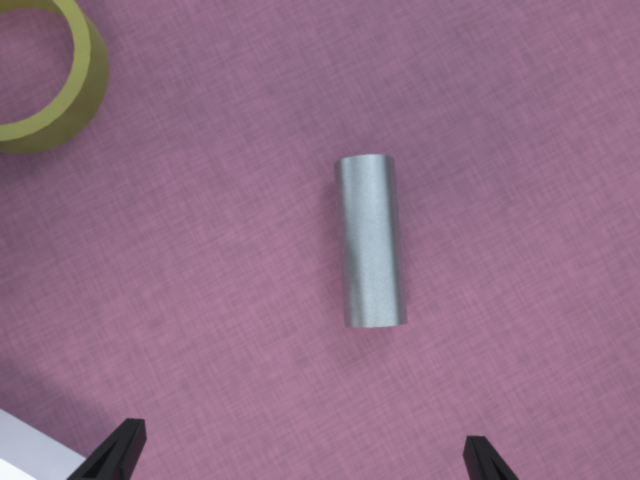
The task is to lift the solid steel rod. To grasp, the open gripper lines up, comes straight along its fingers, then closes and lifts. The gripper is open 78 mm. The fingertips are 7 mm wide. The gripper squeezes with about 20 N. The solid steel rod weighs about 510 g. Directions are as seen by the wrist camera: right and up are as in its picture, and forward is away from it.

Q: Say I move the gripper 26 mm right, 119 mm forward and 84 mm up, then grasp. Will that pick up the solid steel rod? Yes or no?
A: No

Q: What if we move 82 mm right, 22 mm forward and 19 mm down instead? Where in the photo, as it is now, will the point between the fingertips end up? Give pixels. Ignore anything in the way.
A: (592, 472)

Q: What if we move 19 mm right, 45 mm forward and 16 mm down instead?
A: (367, 434)

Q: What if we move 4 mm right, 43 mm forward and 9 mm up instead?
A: (320, 358)

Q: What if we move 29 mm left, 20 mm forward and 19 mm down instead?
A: (204, 477)

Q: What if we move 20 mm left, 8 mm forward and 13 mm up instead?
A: (230, 374)
